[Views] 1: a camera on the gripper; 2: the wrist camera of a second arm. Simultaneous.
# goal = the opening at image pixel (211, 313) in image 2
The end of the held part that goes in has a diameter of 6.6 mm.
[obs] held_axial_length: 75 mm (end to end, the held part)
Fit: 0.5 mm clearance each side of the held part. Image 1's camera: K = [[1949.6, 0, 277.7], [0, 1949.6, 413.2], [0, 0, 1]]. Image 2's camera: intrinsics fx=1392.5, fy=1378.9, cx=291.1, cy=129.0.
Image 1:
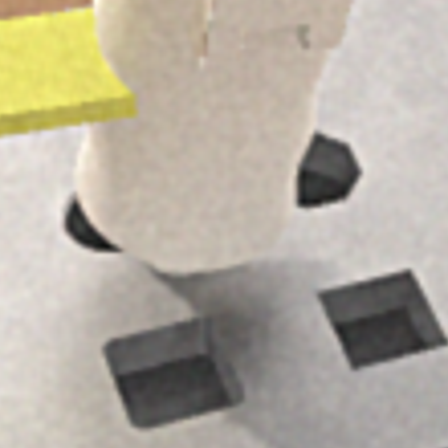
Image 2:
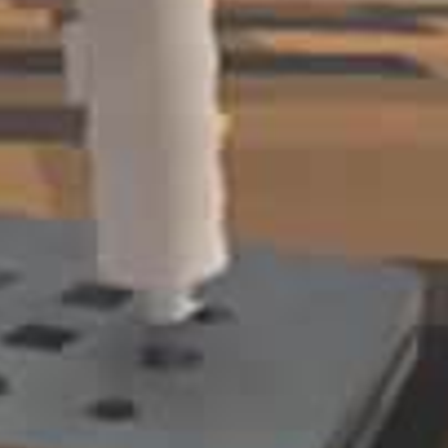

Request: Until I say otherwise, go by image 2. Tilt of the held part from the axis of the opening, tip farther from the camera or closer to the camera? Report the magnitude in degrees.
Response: Farther, 4°
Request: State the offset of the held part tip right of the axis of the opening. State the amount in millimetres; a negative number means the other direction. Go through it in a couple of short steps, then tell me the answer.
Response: Tip at (166, 314), opening at (211, 313)
Gap along the axis ≈ 0.5 mm
Pushed straight in, it lands at (165, 317)
Its miss has a component of 44.8 px left
Scale that way ≈ 7.1 px/mm
Offset = 44.8 / 7.1 = 6.3 mm
Answer: -6.3
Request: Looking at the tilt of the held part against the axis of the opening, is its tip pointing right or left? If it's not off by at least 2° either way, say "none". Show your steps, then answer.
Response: Tip at (166, 314)
30 mm back along its center line: (152, 110)
If it were straight, that would be at (174, 106)
The difference has a component of 20.8 px left
At about 7.45 px/mm, that's 20.8 / 7.45 = 2.8 mm
Its upper end leans asin(2.8 / 30) = 5° that way, so its tip points right
Answer: Right
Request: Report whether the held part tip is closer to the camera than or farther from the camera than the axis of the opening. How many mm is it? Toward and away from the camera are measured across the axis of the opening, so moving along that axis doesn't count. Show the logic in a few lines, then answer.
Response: Image 2: tip at (166, 314), opening at (211, 313)
Image 1: tip at (175, 245), opening at (109, 216)
Let g be the gap along the axis, d the offset away from image 2's camera, and s the offset to the right in image 2
s ≈ -6.3 mm
In image 2 it looks -0.4 mm out along the axis: 0.94 g + 0.35 d + 0.01 s = -0.4
In image 1 it looks 5.4 mm across the axis (right is positive): -0.83 d - 0.55 s = 5.4
Solving: g = 0.5 mm, d = -2.3 mm
Answer: Closer, 2.3 mm
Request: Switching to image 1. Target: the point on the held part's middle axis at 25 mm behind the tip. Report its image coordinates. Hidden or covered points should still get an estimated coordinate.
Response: (213, 31)
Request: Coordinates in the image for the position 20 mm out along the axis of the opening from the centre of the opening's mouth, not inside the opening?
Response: (101, 41)
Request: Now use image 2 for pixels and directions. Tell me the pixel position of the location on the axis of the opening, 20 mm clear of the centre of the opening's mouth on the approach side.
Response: (217, 178)
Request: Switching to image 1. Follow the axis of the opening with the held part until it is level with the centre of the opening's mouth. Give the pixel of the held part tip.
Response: (175, 249)
